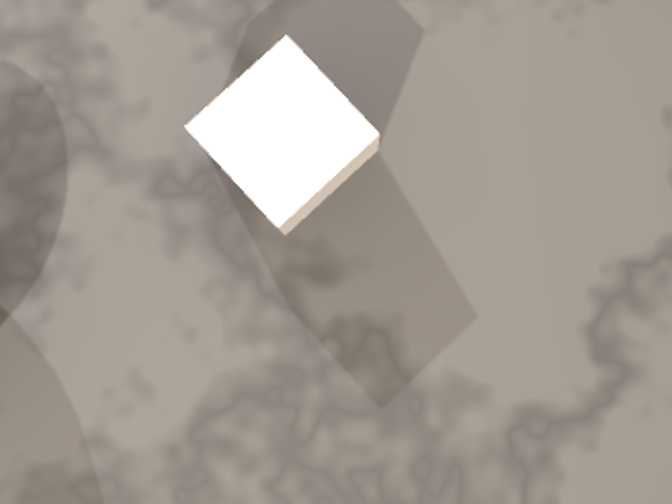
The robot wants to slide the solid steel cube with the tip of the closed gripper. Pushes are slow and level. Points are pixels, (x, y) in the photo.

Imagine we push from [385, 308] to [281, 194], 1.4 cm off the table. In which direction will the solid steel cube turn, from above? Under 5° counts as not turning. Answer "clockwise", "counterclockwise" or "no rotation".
clockwise
